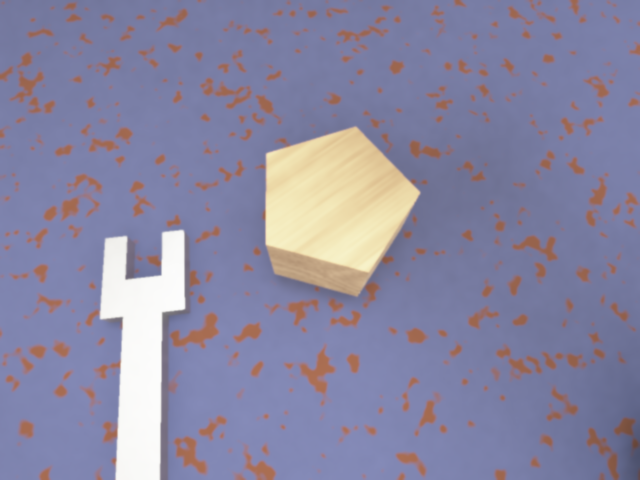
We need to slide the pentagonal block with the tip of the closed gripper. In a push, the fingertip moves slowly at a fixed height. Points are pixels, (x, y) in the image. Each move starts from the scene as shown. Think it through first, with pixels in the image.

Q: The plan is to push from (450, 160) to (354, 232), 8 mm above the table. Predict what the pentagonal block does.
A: Center of mass: (333, 215)
Looking along the push, its line passes 10 mm left of the center of mass.
Pushing on the left turns it clockwise.
Answer: It slides, and turns clockwise by about 25° (seen from above).

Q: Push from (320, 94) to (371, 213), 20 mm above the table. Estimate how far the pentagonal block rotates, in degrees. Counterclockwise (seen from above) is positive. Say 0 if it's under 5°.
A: Center of mass: (333, 215)
Looking along the push, its line passes 18 mm left of the center of mass.
Pushing on the left turns it clockwise.
Answer: -23

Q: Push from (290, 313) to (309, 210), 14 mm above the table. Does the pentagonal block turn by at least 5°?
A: Center of mass: (333, 215)
Looking along the push, its line passes 12 mm left of the center of mass.
Pushing on the left turns it clockwise.
Answer: Yes.

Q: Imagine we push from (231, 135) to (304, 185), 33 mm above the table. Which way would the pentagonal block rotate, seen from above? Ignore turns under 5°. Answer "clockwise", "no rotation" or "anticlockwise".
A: Center of mass: (333, 215)
Looking along the push, its line passes 1 mm right of the center of mass.
That leaves almost no lever to turn it.
Answer: no rotation

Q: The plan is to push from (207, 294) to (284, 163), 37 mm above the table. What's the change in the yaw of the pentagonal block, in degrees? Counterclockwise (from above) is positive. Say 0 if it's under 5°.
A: Center of mass: (333, 215)
Looking along the push, its line passes 29 mm left of the center of mass.
Pushing on the left turns it clockwise.
Answer: -19
